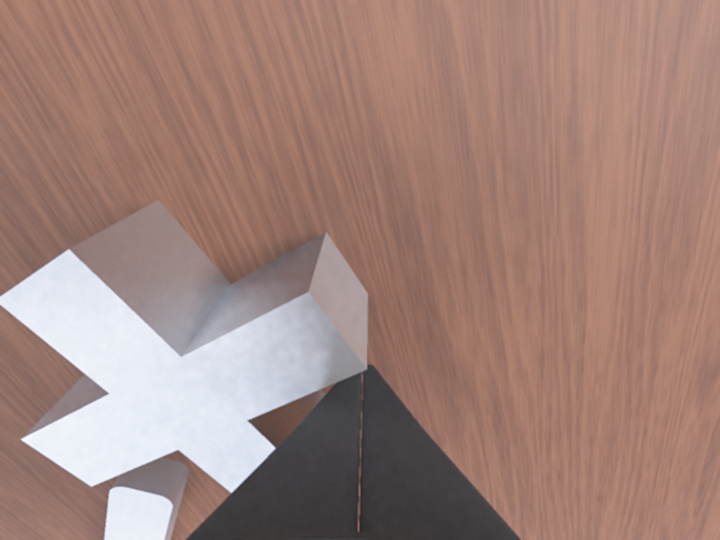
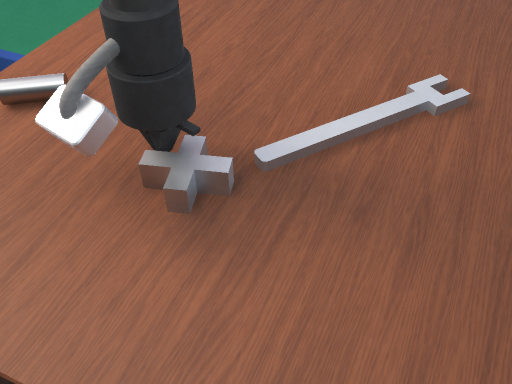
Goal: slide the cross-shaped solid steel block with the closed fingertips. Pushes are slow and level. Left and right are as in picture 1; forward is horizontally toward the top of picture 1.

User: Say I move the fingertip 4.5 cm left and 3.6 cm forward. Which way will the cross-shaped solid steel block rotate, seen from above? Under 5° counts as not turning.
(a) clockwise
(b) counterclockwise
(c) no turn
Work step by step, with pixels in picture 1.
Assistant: The push goes from [362, 383] to [178, 270].
In picture 1, it goes mostly left.
The center of mass is at [206, 361]. Projected to the push's height, it's at [209, 355].
The push's line passes above the center of mass.
Pushing left, above the center of mass, turns it counterclockwise.
Answer: b
